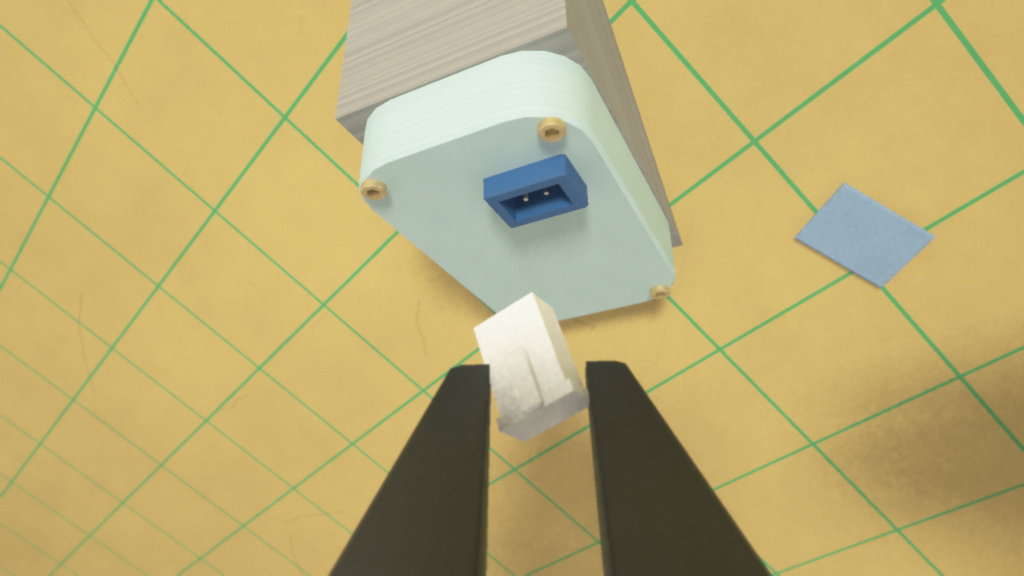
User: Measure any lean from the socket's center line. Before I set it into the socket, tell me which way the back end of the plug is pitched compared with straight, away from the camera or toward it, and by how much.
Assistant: Toward the camera by 8°
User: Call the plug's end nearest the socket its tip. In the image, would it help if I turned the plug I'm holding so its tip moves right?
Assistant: Yes
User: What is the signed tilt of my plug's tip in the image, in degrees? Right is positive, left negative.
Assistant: -15°
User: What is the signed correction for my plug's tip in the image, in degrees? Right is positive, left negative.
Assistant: 15°
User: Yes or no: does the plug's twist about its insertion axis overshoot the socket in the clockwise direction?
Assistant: No
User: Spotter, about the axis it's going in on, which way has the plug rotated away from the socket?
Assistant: Counterclockwise
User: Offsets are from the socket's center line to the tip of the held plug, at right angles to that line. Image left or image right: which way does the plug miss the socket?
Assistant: Image left
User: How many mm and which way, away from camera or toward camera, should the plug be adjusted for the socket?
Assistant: 4.2 mm away from the camera.
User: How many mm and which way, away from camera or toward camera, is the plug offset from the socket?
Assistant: 4.2 mm toward the camera.
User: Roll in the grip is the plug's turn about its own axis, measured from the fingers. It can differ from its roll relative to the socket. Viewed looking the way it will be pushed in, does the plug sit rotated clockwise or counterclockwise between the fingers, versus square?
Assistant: counterclockwise
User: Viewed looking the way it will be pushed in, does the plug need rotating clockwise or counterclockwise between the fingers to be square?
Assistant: clockwise
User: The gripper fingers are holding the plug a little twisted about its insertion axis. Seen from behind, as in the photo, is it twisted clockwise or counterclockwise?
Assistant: Counterclockwise
